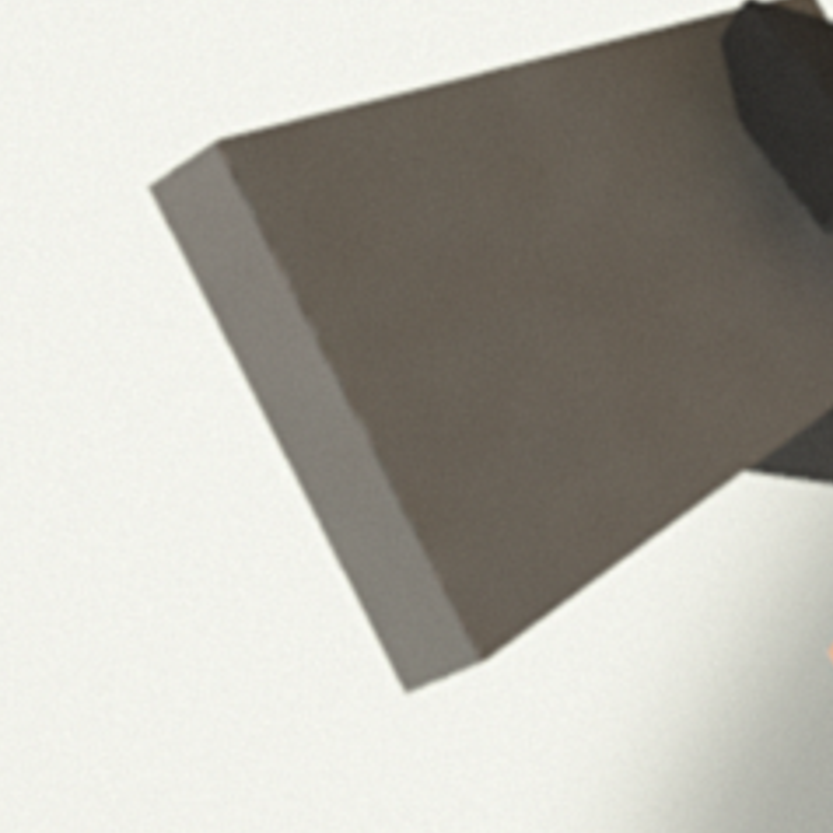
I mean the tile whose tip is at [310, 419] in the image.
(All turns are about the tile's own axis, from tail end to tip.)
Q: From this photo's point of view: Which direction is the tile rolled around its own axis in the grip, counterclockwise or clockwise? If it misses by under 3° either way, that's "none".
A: clockwise
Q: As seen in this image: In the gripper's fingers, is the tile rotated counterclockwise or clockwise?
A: clockwise
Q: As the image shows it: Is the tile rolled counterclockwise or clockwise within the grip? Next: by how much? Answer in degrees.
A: clockwise, 28°
